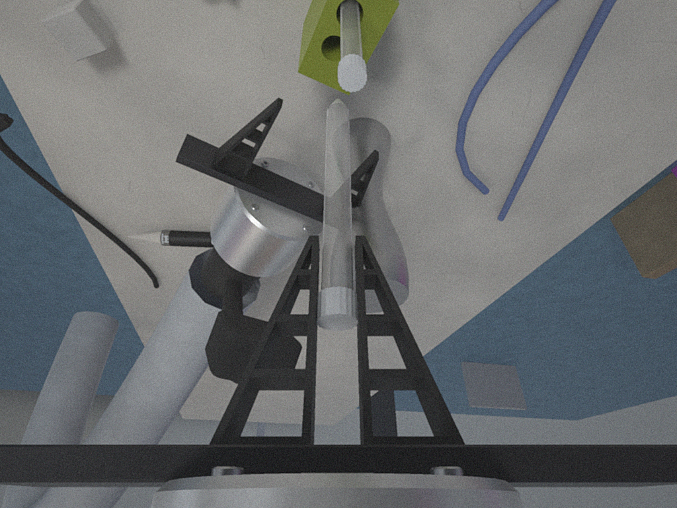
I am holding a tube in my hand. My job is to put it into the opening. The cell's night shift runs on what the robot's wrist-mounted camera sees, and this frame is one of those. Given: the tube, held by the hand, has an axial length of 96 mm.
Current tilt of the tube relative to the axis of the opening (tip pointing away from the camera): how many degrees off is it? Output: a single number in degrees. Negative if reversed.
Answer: 0

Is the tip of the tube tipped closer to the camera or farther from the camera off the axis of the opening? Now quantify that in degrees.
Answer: 0°

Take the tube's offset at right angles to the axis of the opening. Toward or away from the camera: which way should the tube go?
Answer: Away from the camera

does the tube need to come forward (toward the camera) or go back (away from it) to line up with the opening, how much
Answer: back, 3.6 mm

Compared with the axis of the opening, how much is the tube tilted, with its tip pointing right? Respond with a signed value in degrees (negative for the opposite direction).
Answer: 0

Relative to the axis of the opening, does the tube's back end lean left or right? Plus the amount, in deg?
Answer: 0°
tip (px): (338, 101)
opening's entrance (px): (333, 48)
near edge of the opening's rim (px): (333, 35)
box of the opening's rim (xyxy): [321, 35, 346, 61]
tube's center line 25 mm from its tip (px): (337, 141)
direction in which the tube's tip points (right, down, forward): [0.00, -0.82, 0.57]
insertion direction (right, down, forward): [0.00, -0.82, 0.57]
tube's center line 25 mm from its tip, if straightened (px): (338, 141)
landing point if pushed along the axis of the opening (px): (338, 41)
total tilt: 0°
